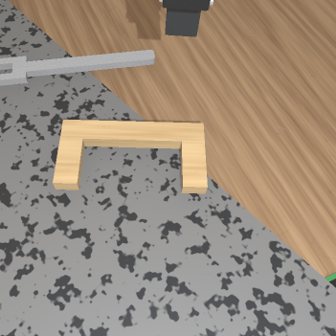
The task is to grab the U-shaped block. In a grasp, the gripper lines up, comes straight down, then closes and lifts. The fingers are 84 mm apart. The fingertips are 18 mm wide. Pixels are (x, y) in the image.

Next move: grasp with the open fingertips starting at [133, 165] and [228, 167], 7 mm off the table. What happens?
It's held firmly, and lifts cleanly.
